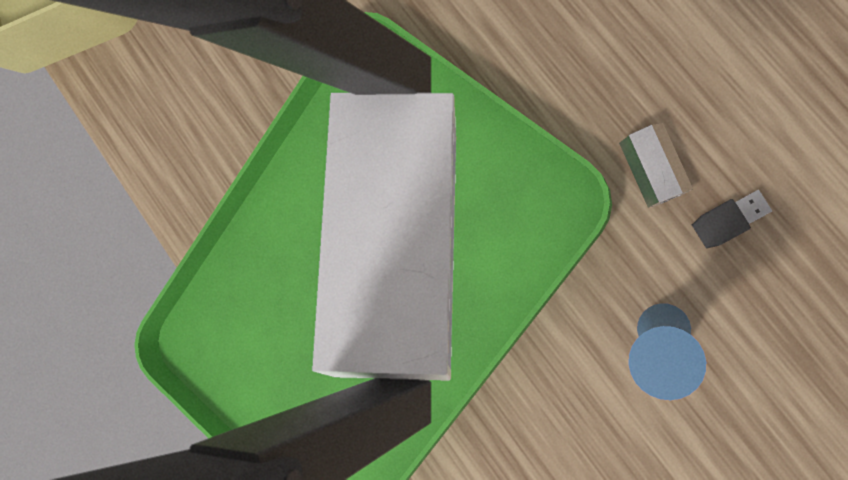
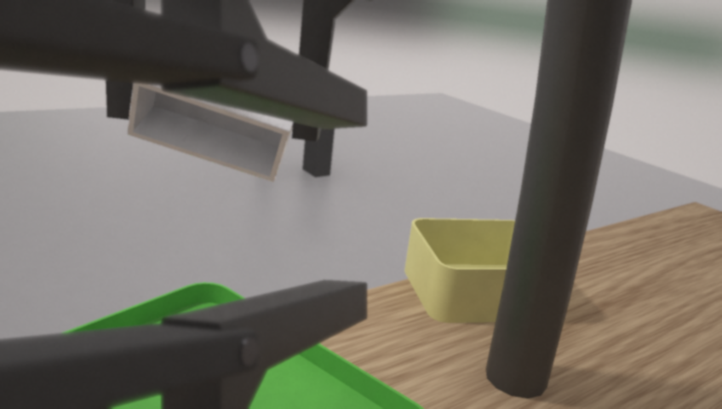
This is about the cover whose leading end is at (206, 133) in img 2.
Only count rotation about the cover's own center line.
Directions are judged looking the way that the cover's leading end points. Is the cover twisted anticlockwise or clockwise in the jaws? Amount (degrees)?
Anticlockwise, 13°
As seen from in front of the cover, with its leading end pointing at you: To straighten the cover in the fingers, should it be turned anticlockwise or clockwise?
Anticlockwise
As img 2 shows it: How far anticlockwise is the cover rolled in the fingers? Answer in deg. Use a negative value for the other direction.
-13
